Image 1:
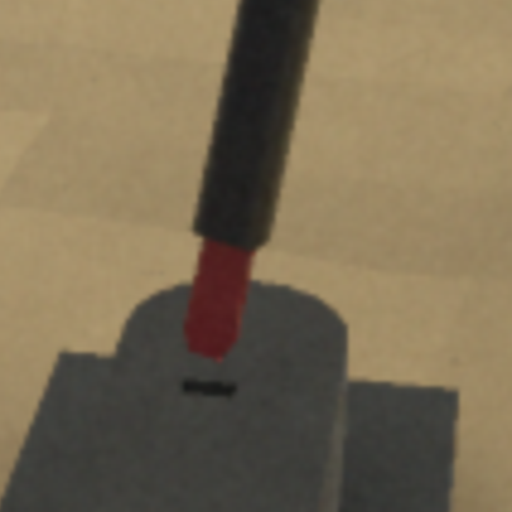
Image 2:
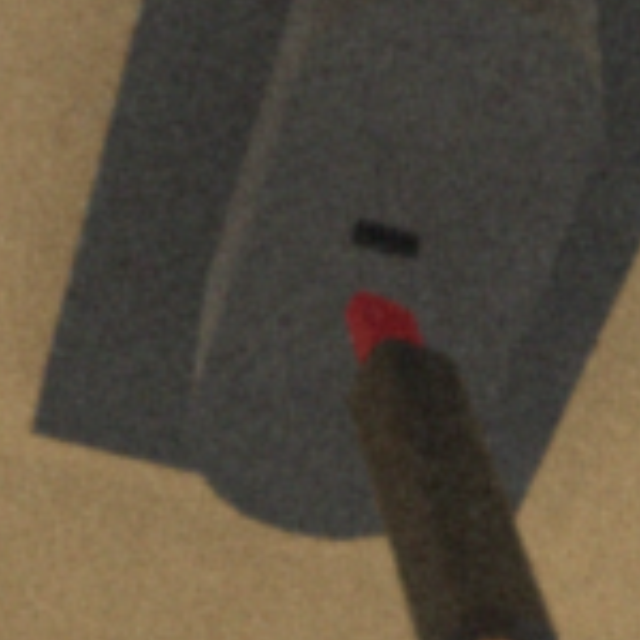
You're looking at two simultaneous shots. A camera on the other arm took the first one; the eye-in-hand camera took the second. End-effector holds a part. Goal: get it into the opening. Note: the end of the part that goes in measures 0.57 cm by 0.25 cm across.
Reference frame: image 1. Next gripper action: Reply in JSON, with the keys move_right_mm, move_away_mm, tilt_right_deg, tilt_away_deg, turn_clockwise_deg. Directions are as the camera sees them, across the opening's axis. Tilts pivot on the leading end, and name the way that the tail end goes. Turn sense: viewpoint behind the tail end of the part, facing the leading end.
{"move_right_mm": 0.4, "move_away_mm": 2.6, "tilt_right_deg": -10, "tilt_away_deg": -10, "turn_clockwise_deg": -10}
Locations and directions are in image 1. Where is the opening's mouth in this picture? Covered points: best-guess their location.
x=208, y=388
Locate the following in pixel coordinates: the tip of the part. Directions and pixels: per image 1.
x=206, y=354
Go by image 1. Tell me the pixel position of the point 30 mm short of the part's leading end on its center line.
x=261, y=87
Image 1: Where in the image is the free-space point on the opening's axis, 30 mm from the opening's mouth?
x=217, y=137
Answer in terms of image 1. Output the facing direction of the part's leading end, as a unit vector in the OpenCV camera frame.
[-0.20, 0.98, 0.07]
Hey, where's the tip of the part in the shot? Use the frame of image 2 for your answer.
x=375, y=303
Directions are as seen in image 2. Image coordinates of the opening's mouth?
x=386, y=239
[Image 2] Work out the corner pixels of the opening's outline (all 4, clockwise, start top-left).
x=357, y=217, x=425, y=236, x=415, y=261, x=348, y=243
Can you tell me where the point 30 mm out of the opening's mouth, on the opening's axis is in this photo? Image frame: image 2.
x=376, y=469
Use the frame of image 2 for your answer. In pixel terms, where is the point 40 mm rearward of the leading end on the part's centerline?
x=465, y=575
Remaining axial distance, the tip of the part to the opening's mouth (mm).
6 mm
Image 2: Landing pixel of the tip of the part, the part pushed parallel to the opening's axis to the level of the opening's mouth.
x=377, y=263
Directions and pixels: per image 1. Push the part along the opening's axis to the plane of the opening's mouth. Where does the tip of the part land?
x=204, y=401
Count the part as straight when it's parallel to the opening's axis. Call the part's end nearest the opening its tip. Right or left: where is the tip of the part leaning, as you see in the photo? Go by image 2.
left
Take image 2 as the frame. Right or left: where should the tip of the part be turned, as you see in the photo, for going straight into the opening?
right
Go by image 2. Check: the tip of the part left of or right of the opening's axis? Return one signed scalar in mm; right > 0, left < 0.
-1
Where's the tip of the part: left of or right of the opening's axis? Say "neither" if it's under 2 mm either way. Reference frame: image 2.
neither
